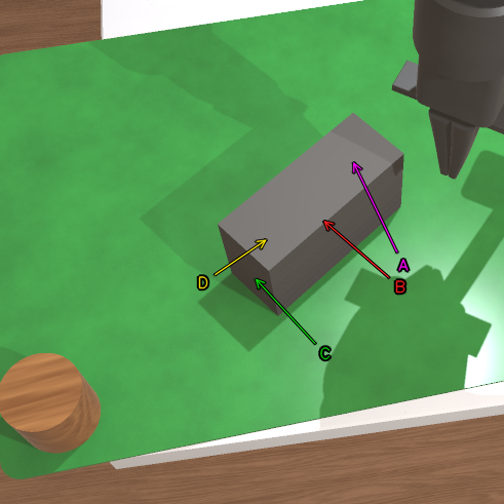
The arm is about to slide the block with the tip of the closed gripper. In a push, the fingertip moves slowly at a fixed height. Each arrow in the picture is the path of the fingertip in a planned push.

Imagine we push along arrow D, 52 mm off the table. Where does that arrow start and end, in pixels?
From (215, 274) to (265, 240)

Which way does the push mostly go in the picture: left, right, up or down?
right

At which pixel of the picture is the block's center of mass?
(315, 214)

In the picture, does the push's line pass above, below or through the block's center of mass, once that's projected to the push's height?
Through it

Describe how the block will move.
It slides along with almost no turn.
